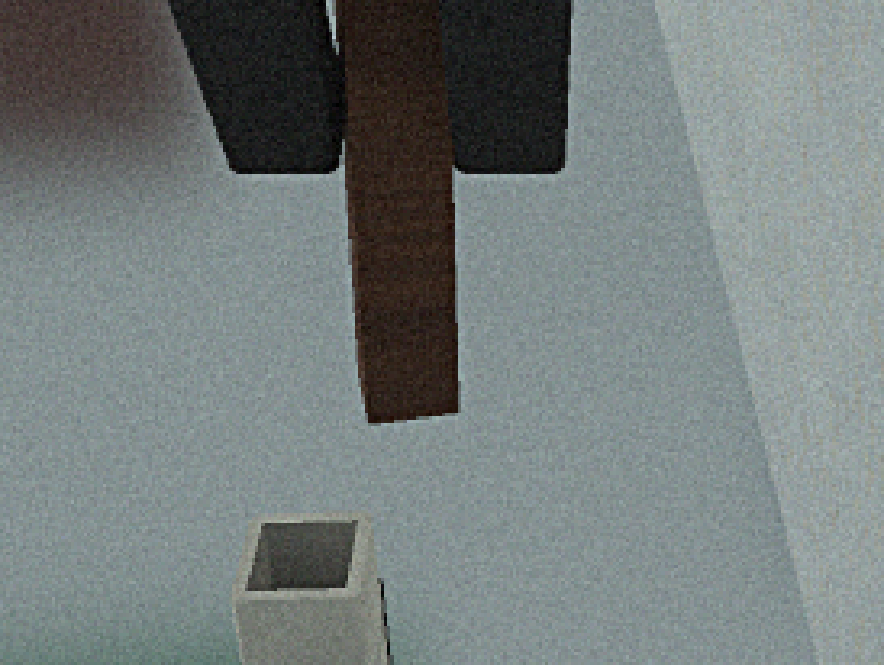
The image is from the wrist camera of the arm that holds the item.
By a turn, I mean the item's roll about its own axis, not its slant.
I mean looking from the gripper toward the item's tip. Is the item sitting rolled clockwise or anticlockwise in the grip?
anticlockwise
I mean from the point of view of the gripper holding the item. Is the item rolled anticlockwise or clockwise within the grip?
anticlockwise
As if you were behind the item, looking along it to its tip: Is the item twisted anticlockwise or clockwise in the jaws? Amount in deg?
12 degrees anticlockwise
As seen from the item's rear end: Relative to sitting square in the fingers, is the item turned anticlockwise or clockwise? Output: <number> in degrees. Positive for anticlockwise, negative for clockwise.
12
